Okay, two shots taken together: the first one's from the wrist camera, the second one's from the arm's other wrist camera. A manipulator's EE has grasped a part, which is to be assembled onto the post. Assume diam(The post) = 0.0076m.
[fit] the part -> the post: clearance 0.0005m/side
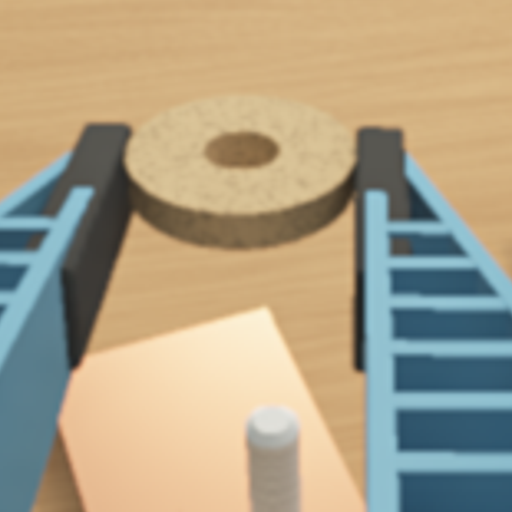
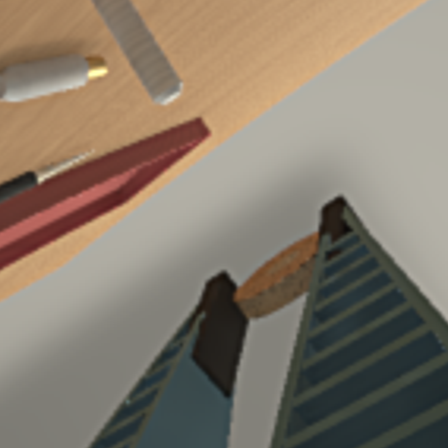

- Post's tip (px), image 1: [271, 419]
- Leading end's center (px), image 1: [243, 187]
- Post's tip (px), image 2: [171, 98]
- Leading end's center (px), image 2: [282, 263]
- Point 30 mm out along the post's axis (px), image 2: [246, 215]
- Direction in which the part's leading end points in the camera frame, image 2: [-0.54, -0.80, -0.25]
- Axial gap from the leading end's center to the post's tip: 42.5 mm
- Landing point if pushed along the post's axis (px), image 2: [173, 93]
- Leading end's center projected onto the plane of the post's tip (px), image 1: [256, 436]
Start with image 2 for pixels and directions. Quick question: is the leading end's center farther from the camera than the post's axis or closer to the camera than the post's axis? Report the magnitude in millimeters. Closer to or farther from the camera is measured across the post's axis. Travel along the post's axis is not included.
Closer, 3.4 mm
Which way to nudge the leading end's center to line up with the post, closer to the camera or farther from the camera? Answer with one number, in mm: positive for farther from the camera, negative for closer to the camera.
+3.4
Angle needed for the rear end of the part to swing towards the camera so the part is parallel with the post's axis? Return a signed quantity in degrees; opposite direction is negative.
+6.5
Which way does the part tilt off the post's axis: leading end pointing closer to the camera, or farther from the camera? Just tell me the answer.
Closer
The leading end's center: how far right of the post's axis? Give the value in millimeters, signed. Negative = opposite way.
+0.8
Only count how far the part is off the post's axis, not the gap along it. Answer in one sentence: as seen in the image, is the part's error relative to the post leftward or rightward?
Its error is rightward.
